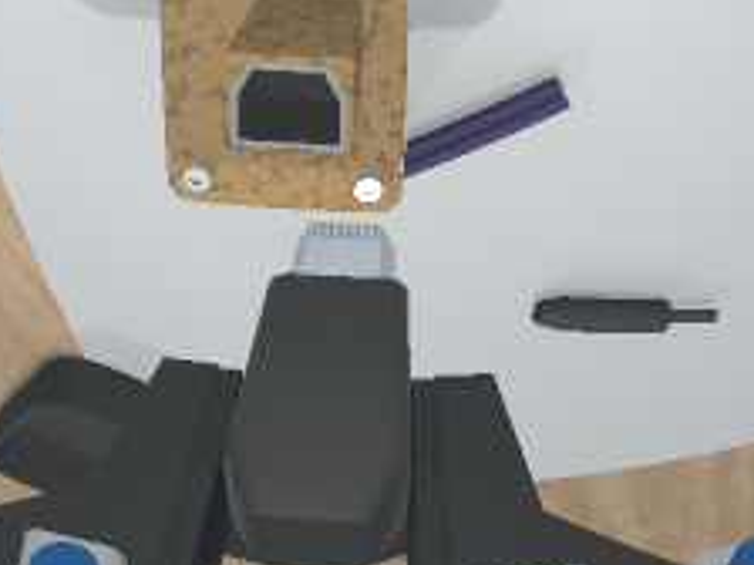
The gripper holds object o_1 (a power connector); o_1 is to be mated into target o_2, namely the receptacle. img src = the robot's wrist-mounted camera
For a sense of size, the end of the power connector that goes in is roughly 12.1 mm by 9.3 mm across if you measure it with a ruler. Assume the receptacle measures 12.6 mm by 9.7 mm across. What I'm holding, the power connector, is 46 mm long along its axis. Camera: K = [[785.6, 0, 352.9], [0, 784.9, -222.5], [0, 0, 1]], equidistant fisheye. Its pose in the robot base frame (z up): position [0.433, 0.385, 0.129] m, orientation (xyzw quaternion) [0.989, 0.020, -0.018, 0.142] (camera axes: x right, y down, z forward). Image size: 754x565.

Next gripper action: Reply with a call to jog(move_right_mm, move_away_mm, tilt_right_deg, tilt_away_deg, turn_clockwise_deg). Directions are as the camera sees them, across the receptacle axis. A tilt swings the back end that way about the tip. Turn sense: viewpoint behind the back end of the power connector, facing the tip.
jog(-9.9, -17.2, 1, 0, 0)
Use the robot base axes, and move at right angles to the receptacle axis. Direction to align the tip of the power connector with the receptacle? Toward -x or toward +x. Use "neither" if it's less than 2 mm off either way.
-x
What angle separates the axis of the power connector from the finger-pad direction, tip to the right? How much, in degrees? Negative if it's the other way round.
1
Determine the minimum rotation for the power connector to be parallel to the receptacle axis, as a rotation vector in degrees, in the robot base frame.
[0, 1, 0]
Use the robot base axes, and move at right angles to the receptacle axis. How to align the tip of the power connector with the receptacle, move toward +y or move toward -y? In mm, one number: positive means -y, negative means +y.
-17.4
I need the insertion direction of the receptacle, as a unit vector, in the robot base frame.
[0.01, -0.29, -0.96]
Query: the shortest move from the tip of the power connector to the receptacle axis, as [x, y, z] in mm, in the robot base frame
[-7.9, 17.4, -5.3]
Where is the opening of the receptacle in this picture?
(287,107)
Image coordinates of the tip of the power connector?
(345,251)
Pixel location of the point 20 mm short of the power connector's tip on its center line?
(333,353)
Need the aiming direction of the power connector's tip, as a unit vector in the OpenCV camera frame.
[0.05, 0.01, 1.00]
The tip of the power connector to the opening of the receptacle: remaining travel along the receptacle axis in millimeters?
3.9 mm
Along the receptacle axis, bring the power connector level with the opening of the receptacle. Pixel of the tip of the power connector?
(347,235)
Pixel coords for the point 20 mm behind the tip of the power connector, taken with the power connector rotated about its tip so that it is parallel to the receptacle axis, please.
(336,353)
